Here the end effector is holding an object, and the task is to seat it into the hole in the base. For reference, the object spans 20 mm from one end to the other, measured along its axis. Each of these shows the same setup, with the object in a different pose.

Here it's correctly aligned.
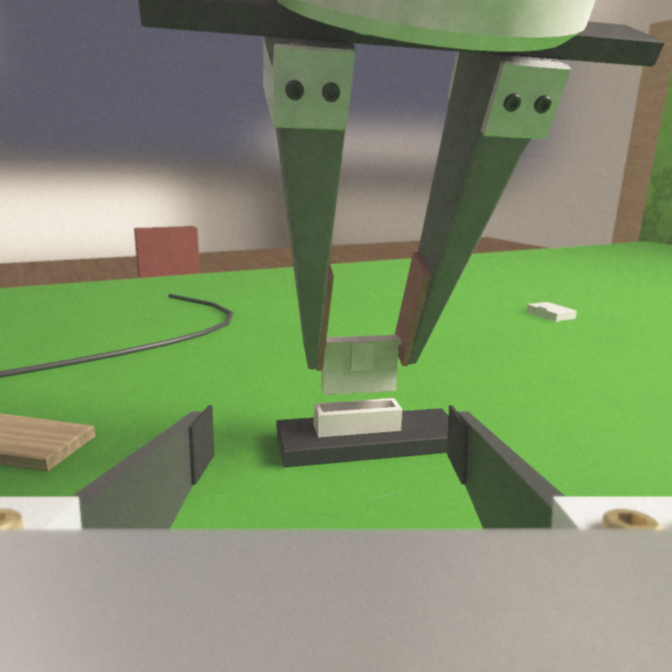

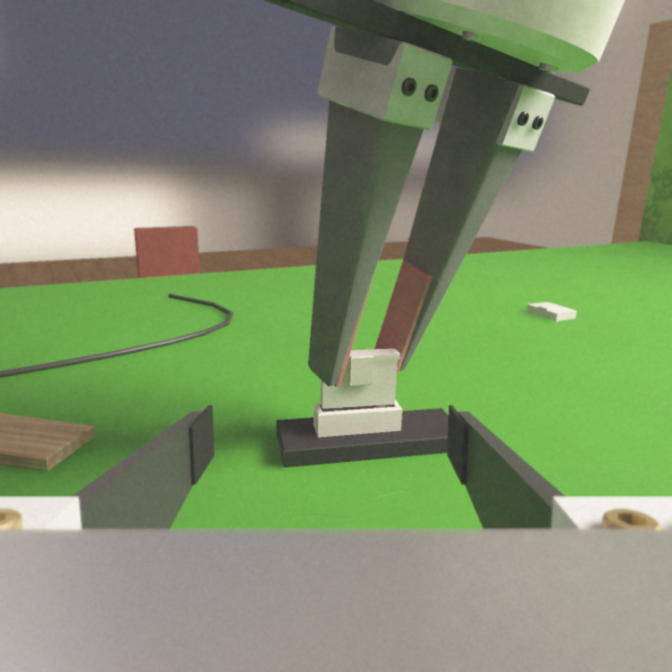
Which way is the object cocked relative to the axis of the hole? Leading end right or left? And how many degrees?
0 degrees

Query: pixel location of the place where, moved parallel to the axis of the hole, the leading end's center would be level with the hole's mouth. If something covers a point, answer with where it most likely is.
(357, 405)

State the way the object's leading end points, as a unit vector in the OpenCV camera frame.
[-0.03, 0.95, 0.30]

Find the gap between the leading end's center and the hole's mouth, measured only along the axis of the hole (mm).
1

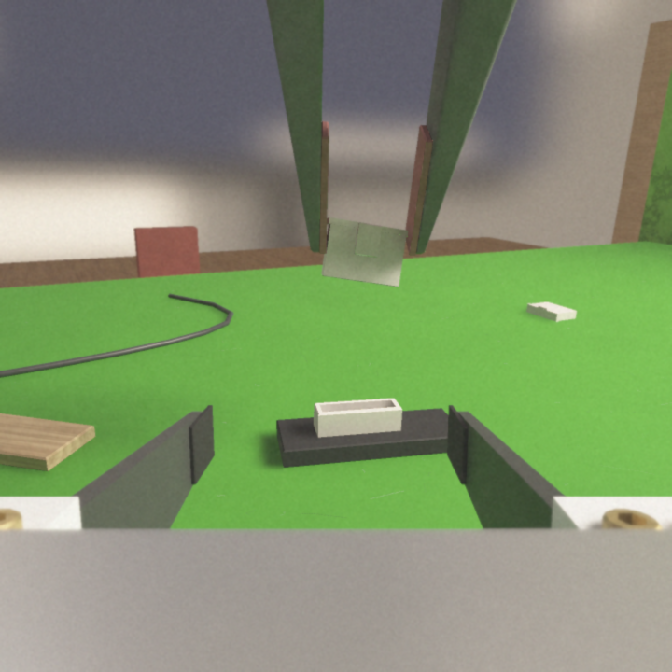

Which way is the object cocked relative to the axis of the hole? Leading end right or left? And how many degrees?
6 degrees left

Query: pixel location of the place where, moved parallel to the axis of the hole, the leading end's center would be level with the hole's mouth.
(355, 400)

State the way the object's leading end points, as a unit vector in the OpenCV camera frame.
[-0.15, 0.98, 0.12]

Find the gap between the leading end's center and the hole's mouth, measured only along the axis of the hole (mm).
46
